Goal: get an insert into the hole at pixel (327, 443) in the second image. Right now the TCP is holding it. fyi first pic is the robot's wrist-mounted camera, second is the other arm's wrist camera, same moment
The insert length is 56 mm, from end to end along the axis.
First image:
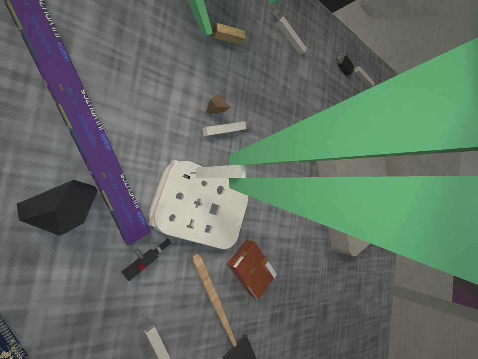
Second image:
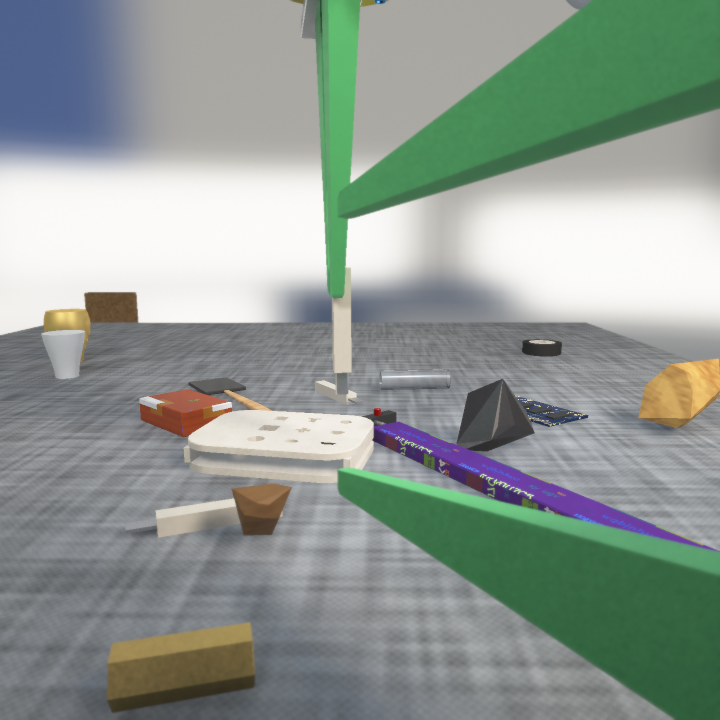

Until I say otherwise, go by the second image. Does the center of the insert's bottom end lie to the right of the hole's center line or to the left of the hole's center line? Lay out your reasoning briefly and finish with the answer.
Leading end at (342, 394), hole at (327, 443)
Gap along the axis ≈ 23.5 mm
Pushed straight in, it lands at (342, 444)
Its miss has a component of 14.8 px to the right
Scale that way ≈ 2.2 px/mm
Offset = 14.8 / 2.2 = 6.7 mm
Answer: Right
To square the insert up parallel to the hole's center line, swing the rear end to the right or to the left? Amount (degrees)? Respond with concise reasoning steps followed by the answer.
Leading end at (342, 394)
30 mm back along its center line: (341, 327)
If it were straight, that would be at (341, 327)
The difference has a component of 0.0 px to the left
At about 2.29 px/mm, that's 0.0 / 2.29 = 0.0 mm
Its rear end leans asin(0.0 / 30) = 0° that way
Answer: 0 degrees
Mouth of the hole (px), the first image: (186, 176)
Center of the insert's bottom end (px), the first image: (193, 172)
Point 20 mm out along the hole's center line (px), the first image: (199, 176)
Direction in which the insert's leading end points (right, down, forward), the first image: [-0.61, 0.00, 0.79]
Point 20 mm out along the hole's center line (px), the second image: (327, 400)
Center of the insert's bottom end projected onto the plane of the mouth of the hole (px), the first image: (179, 173)
